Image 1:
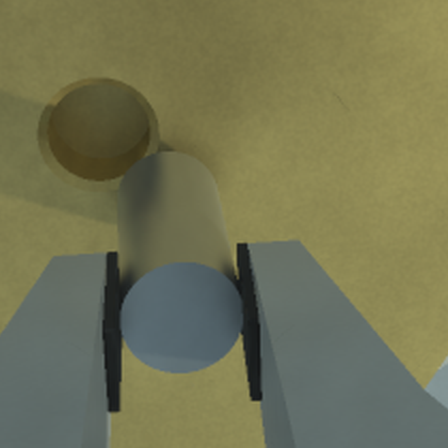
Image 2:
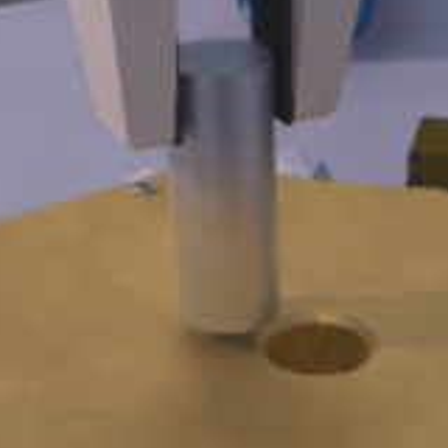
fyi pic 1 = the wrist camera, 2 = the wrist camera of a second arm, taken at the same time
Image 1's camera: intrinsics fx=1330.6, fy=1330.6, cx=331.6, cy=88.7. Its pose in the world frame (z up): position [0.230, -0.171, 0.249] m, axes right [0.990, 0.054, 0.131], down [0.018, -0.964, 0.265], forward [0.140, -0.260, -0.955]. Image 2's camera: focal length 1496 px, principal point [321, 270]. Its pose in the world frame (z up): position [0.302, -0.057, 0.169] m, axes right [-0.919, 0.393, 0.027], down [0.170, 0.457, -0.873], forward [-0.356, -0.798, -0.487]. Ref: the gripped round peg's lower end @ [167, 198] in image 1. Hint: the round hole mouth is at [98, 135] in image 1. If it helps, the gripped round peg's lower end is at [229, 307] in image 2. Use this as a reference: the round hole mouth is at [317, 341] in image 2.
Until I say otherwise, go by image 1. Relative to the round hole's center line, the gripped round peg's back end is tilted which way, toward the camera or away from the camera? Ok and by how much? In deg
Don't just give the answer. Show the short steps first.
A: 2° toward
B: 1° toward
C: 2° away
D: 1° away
If it were straight, the gripped round peg would be seen about 20° from end-on
It's seen about 22° from end-on
Its back end leans 22 - 20 = 2° away from the camera, so its tip points toward the camera
Answer: C
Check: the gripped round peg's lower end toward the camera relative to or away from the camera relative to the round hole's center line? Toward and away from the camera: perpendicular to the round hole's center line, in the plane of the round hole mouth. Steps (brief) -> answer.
Image 1: tip at [167, 198], round hole at [98, 135]
Image 2: tip at [229, 307], round hole at [317, 341]
Let g be the gap along the axis, d the offset away from image 1's camera, and s the offset to the right in image 1
s ≈ 11.0 mm
In image 1 it looks 8.6 mm out along the axis: 0.3 g + 0.95 d - 0.08 s = 8.6
In image 2 it looks 4.9 mm out along the axis: 0.85 g + 0.49 d - 0.21 s = 4.9
Solving: g = 3.3 mm, d = 8.9 mm
Answer: away
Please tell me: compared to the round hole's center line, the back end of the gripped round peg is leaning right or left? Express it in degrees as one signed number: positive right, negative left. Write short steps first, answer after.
Tip at [167, 198]
30 mm back along its center line: [178, 282]
If it were straight, that would be at [170, 275]
The difference has a component of 7.6 px right
At about 7.47 px/mm, that's 7.6 / 7.47 = 1.0 mm
Its back end leans asin(1.0 / 30) = 2° that way, so its tip points left
Answer: 2
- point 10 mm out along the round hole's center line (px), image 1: [96, 155]
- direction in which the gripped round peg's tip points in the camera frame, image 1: [-0.16, -0.30, 0.94]
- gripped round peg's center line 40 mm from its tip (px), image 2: [216, 60]
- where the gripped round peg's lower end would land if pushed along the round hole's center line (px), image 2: [229, 325]
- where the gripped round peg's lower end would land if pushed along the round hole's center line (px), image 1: [167, 191]
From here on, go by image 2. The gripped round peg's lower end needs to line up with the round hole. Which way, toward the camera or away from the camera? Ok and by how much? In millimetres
toward, 4.4 mm
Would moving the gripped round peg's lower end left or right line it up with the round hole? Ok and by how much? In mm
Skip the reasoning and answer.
right, 13.5 mm
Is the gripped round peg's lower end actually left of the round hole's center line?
yes
